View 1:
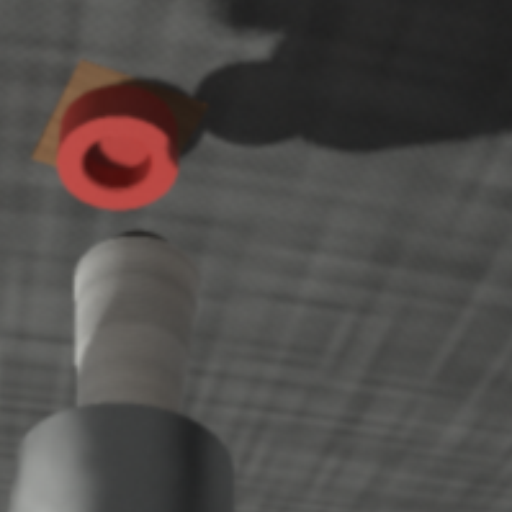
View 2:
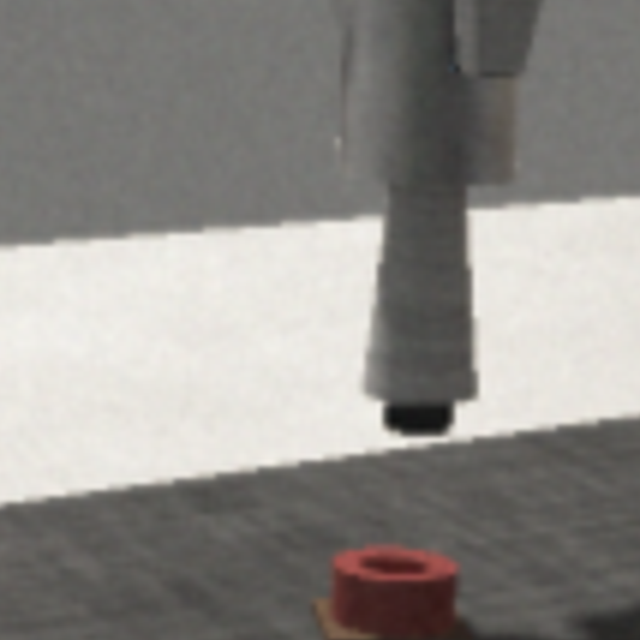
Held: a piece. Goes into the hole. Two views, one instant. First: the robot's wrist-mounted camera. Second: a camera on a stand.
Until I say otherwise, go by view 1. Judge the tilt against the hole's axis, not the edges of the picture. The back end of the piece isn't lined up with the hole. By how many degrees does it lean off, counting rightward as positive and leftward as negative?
-2°
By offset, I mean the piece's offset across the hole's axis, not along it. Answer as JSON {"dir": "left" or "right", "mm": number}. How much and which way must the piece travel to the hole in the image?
{"dir": "left", "mm": 4}
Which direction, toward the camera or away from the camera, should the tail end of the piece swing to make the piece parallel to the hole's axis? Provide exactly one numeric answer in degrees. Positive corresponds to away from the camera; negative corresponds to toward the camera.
0
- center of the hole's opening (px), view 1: [117, 164]
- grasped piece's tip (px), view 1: [139, 256]
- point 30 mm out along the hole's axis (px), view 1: [114, 295]
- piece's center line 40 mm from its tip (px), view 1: [124, 476]
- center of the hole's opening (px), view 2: [395, 564]
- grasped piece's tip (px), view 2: [418, 430]
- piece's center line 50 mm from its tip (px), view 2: [431, 105]
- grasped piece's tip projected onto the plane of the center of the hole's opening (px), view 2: [410, 569]
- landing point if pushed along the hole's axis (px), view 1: [140, 162]
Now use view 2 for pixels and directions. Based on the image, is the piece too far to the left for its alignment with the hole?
No
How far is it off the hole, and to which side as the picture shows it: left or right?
2 mm to the right
